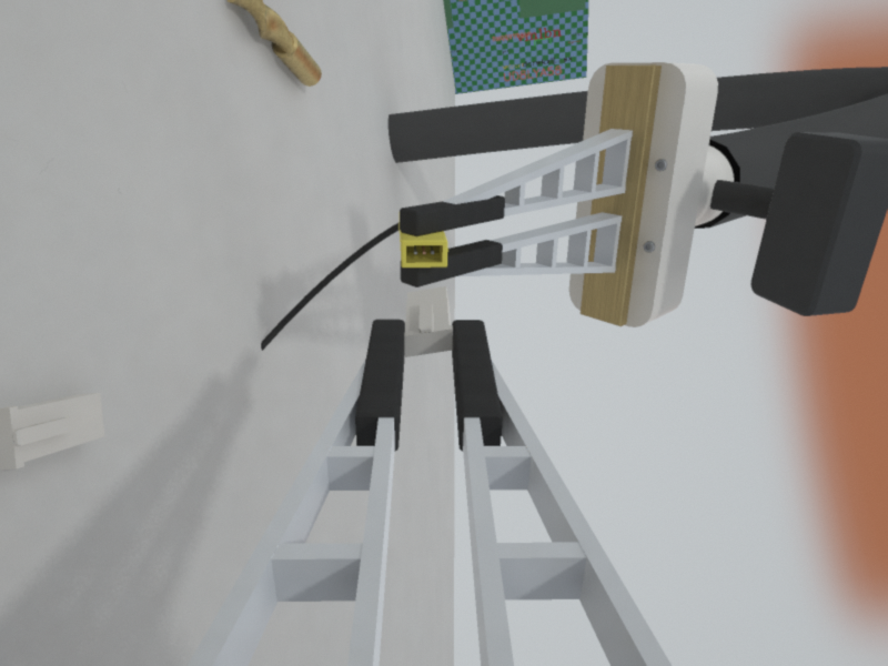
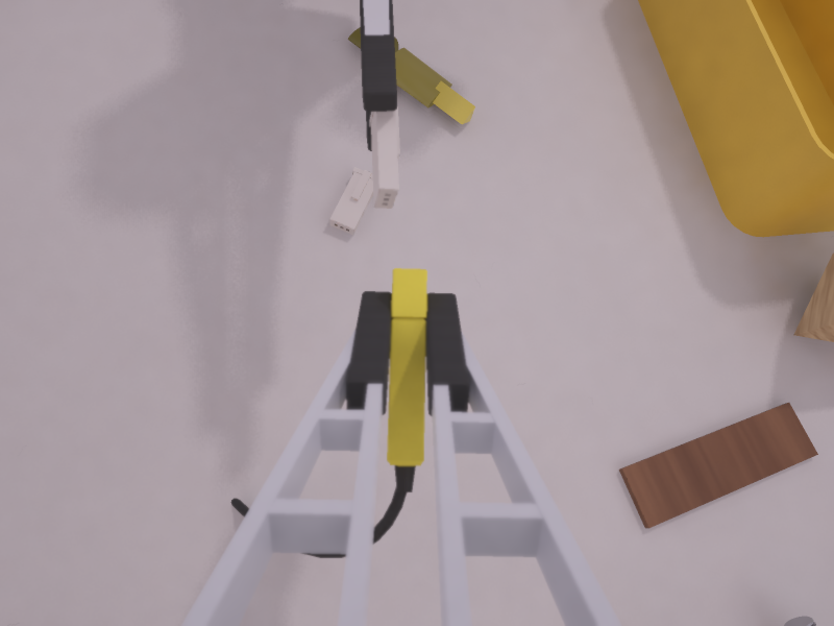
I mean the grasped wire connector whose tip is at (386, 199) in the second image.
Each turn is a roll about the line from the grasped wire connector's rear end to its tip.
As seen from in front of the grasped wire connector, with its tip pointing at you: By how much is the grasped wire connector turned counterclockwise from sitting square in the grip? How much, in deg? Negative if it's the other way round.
-10
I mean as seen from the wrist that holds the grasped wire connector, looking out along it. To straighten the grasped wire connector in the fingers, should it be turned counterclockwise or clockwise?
clockwise
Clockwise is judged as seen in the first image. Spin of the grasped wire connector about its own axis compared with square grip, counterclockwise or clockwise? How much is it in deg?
counterclockwise, 10 deg
